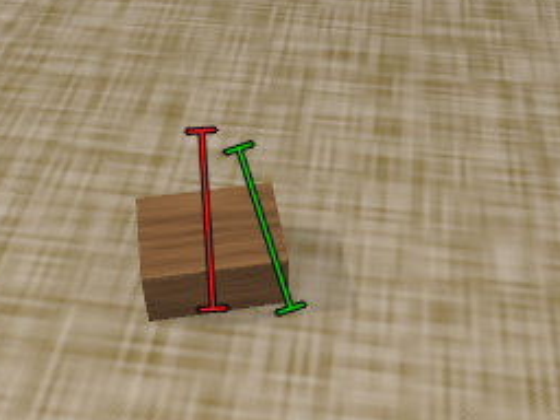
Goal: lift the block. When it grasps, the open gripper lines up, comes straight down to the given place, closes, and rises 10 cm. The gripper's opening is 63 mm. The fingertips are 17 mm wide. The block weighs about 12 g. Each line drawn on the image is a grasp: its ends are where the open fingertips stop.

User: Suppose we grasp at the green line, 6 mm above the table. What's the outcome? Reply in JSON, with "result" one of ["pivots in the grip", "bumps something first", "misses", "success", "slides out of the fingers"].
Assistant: {"result": "success"}
